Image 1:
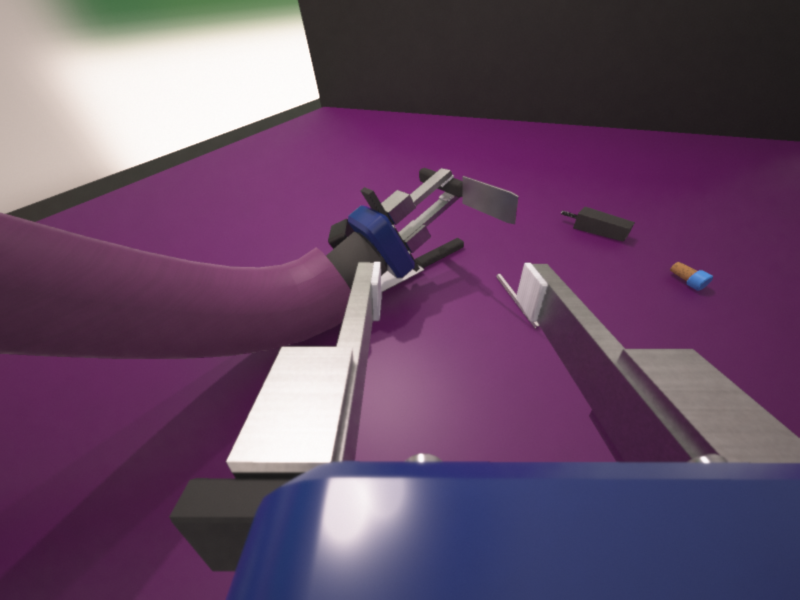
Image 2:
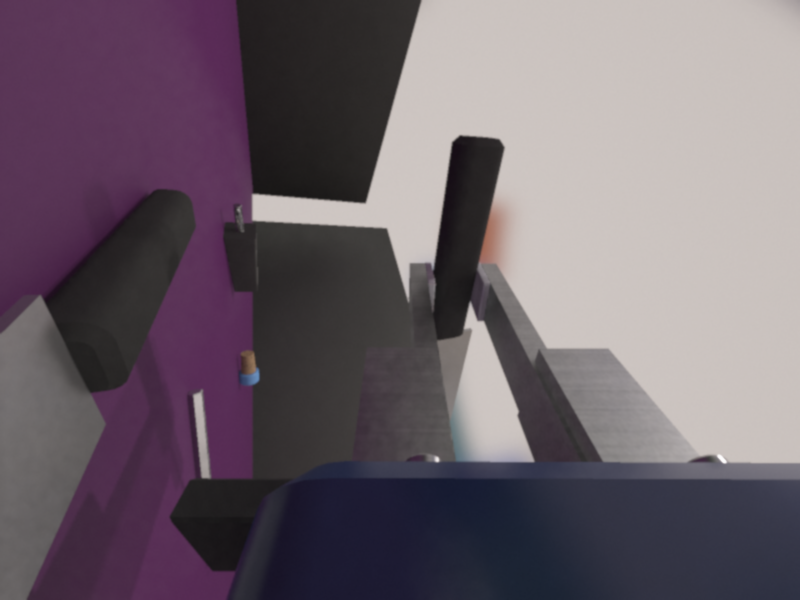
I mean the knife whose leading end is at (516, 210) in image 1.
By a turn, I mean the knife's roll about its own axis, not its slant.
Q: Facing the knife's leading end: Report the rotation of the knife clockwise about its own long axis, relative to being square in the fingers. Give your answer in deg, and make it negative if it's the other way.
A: 20
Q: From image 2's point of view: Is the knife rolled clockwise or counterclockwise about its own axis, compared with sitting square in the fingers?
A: counterclockwise
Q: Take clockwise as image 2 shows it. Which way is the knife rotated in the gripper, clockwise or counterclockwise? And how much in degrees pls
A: 20° counterclockwise
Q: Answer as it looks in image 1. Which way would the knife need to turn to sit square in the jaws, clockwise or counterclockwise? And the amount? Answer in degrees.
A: 20° counterclockwise
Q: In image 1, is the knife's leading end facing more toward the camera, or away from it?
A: toward
